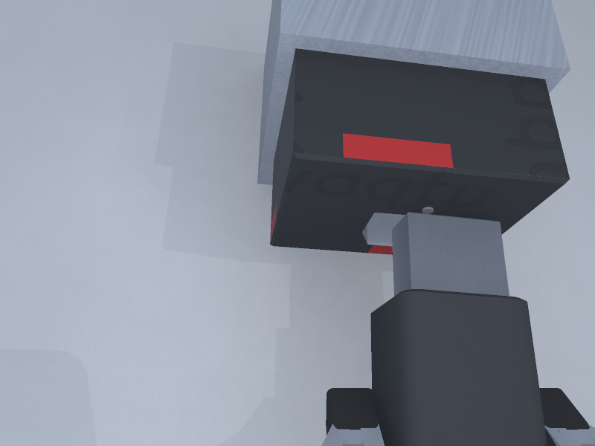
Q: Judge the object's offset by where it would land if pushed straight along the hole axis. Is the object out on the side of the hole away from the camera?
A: No

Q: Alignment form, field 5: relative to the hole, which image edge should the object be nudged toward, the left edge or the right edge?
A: Left edge

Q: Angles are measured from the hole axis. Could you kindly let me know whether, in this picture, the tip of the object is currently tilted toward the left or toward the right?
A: The tip is tilted toward the right.

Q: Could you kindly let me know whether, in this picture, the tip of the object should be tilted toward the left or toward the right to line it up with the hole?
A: The tip should be tilted toward the left.

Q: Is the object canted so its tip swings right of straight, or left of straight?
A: Right

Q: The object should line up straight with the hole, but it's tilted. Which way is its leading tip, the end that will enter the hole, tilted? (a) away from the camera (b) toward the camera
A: b
